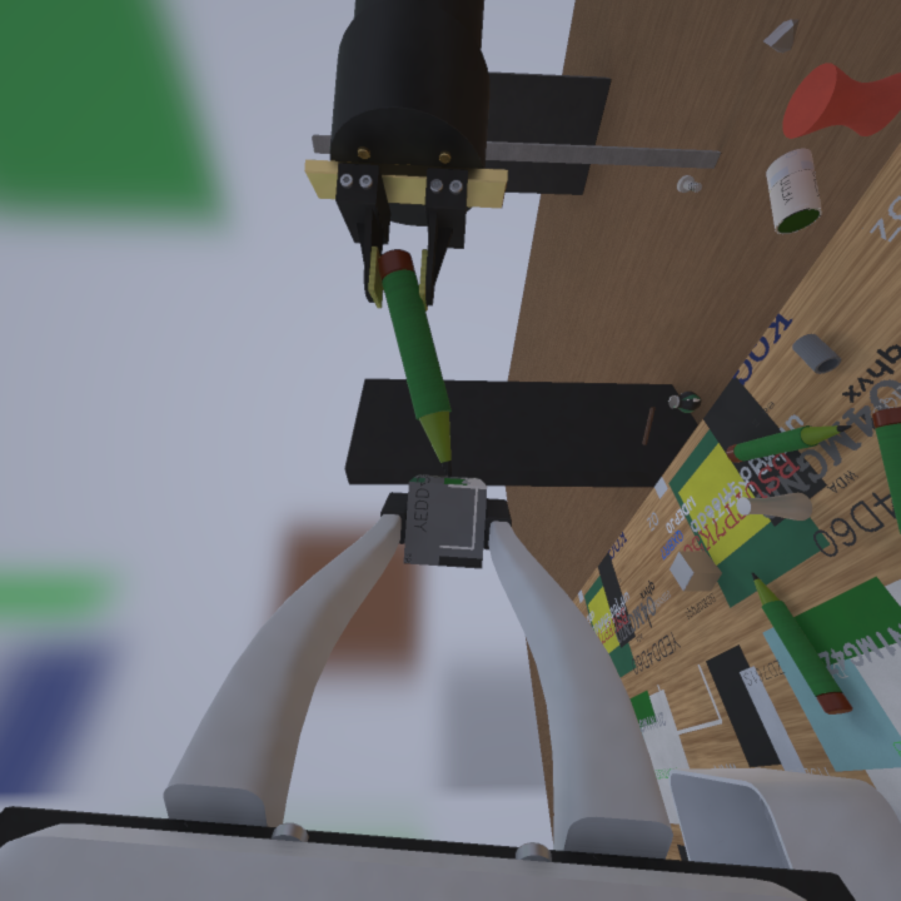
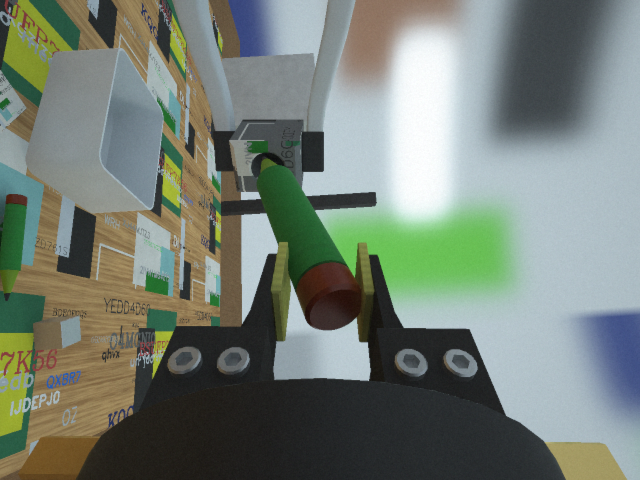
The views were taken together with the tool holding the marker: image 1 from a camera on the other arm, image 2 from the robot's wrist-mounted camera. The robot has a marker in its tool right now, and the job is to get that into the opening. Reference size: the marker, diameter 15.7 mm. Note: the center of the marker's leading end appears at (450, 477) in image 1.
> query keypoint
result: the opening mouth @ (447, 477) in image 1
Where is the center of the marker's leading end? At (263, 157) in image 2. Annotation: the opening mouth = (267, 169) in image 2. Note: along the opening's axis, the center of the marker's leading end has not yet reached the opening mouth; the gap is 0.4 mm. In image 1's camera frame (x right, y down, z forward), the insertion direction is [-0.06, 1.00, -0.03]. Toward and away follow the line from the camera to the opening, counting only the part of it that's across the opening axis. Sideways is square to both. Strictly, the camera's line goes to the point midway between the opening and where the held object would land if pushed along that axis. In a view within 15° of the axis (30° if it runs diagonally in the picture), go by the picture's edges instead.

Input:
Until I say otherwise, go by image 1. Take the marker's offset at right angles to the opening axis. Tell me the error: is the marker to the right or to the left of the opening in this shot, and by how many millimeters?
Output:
To the right, 1.2 millimeters

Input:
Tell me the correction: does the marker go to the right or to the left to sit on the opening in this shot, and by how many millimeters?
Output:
To the left, 1.2 millimeters

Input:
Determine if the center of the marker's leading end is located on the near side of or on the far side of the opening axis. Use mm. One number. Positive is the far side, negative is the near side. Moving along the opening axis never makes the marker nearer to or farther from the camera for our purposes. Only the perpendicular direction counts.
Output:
-6.0

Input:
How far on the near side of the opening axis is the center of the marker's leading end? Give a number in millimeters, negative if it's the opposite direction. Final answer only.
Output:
6.0

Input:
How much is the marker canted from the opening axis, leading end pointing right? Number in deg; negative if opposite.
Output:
18

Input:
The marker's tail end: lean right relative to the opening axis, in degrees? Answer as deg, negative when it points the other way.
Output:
-18

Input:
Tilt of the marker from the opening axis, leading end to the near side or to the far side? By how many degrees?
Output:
1° to the near side

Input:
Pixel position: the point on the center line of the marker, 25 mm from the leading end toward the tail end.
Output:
(435, 421)

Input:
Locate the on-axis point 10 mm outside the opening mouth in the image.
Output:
(448, 455)

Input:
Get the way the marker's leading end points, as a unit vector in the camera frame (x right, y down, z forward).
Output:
[0.25, 0.97, -0.04]

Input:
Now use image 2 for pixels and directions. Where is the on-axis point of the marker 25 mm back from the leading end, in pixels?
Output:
(274, 180)

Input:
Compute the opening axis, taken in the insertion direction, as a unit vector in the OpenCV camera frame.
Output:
[0.01, -0.58, 0.82]

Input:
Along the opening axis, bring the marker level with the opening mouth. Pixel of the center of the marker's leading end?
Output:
(263, 157)

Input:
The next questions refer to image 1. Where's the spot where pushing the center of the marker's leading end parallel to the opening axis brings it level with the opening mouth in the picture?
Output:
(449, 478)
